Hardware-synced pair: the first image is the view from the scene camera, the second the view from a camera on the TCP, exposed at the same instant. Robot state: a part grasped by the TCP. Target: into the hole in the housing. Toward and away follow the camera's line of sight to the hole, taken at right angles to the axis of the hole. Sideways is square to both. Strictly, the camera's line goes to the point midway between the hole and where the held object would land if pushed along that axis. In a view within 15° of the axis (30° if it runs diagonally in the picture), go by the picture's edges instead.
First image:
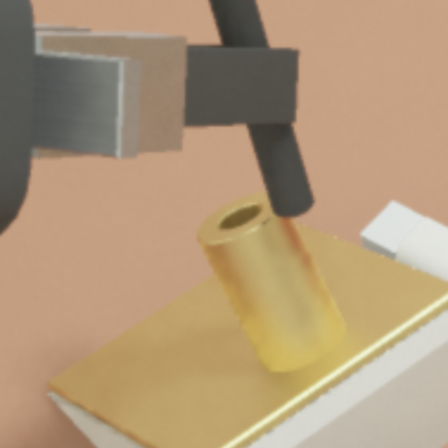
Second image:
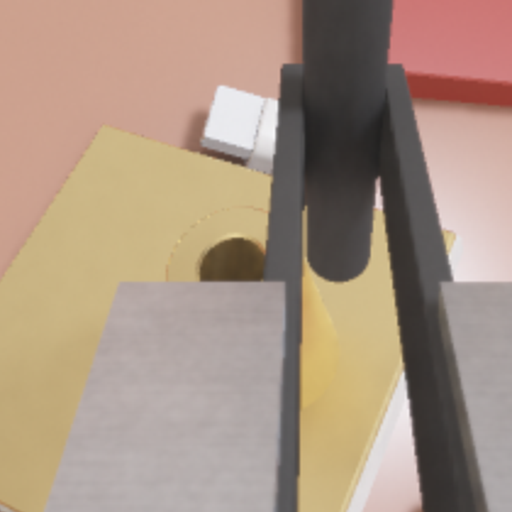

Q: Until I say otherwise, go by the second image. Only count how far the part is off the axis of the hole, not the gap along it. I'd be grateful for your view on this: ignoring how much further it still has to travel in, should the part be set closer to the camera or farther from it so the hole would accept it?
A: farther
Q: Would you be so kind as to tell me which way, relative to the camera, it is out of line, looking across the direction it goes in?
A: Toward the camera
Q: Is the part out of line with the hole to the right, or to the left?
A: right
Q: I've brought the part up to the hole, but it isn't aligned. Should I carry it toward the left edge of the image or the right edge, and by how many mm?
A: The left edge, 16 mm
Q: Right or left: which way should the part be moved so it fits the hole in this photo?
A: left
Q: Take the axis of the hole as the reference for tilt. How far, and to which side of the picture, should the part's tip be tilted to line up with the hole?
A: 10° to the right
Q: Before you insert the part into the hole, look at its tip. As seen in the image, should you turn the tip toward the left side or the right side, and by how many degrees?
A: The right side, 10 degrees
